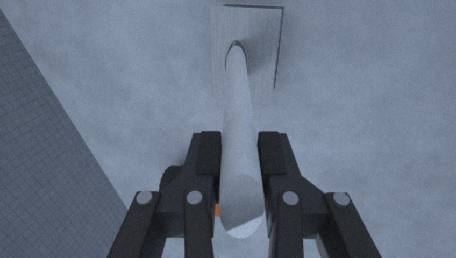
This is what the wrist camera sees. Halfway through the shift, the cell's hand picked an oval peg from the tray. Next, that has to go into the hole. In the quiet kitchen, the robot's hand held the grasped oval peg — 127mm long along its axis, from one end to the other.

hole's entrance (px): (236, 64)
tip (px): (235, 67)
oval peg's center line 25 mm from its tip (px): (236, 80)
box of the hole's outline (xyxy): [226, 41, 246, 84]
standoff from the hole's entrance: 7.1 mm
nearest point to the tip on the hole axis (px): (233, 67)
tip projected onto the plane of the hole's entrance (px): (238, 64)

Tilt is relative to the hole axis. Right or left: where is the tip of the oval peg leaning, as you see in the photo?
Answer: left

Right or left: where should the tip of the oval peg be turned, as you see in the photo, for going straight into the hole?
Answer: right

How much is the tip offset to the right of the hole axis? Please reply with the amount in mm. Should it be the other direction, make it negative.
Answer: 1.6
